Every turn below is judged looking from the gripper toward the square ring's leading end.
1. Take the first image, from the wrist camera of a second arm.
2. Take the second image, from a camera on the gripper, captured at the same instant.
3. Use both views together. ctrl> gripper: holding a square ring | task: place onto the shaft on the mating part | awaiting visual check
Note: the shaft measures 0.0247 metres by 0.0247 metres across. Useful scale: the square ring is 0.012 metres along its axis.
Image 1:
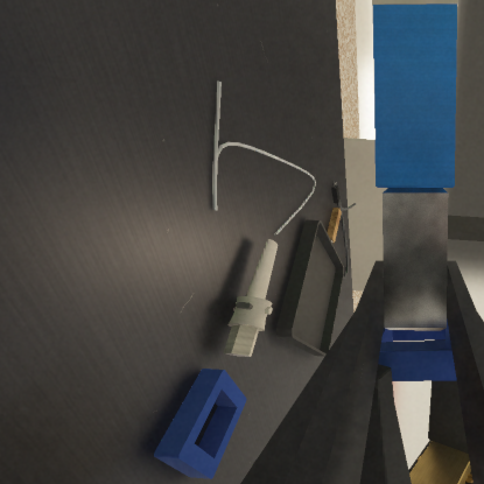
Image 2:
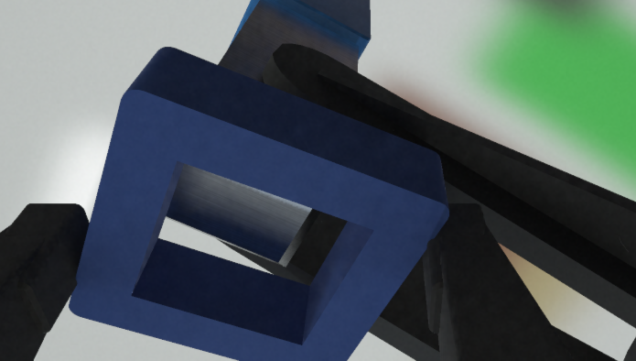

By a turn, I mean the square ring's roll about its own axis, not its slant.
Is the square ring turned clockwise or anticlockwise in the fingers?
clockwise

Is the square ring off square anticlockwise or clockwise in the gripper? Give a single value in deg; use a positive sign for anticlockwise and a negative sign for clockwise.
-25.2
